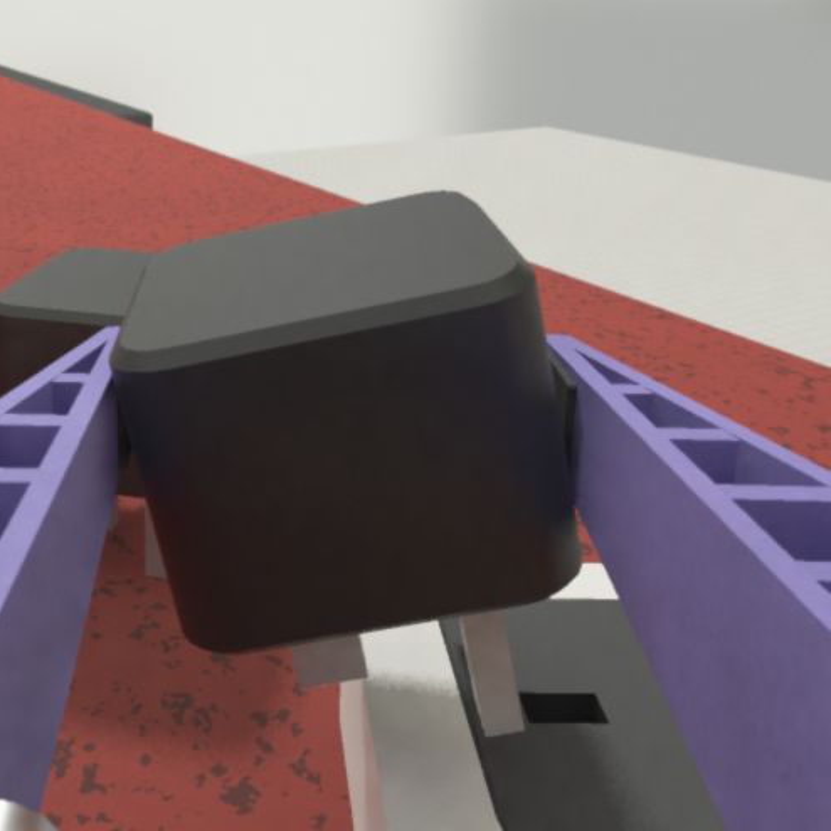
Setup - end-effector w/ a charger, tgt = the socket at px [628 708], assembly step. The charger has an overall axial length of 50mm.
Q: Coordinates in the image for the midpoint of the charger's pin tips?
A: (397, 664)
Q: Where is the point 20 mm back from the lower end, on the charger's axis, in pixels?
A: (363, 511)
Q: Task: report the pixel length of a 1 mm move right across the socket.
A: 9.5
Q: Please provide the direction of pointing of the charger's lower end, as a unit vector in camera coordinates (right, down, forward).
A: [0.22, 0.95, 0.23]
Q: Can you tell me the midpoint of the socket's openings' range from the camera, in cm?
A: 14.2 cm
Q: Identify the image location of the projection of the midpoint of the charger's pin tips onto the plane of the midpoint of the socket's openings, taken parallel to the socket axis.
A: (395, 693)
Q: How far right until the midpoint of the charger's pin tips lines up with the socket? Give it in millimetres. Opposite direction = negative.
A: 25.8
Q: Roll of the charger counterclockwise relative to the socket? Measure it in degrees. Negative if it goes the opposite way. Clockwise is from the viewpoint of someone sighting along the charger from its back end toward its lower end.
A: -1
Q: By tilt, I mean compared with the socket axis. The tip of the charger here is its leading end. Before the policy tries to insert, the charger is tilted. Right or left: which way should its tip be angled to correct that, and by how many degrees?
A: Left, 13 degrees
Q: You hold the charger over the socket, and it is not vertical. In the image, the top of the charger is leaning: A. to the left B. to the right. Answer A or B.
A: A
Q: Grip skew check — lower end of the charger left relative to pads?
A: no
